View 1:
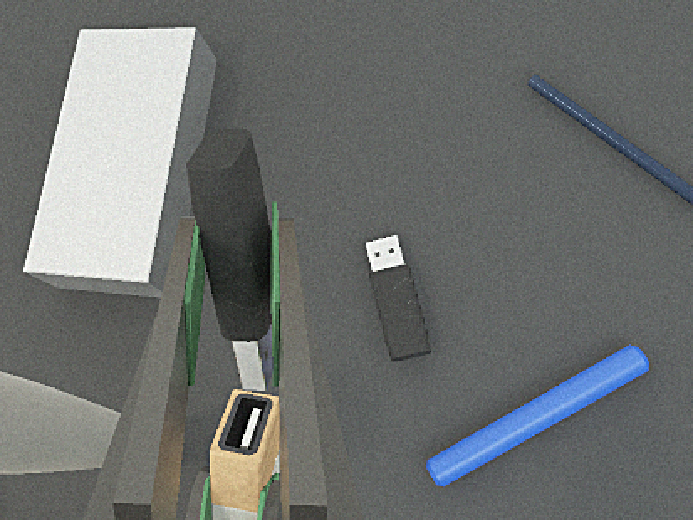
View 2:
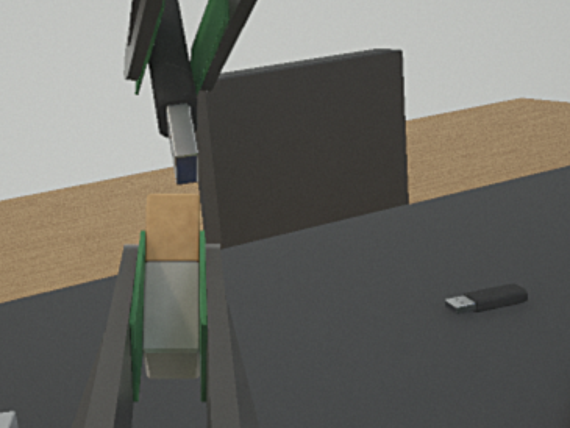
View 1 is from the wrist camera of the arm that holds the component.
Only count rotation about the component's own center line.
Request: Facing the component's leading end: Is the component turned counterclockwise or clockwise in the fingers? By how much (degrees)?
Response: counterclockwise, 14°
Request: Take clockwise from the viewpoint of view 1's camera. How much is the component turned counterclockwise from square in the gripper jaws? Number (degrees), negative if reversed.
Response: -14
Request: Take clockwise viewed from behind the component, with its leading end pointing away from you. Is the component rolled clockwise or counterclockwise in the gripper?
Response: clockwise
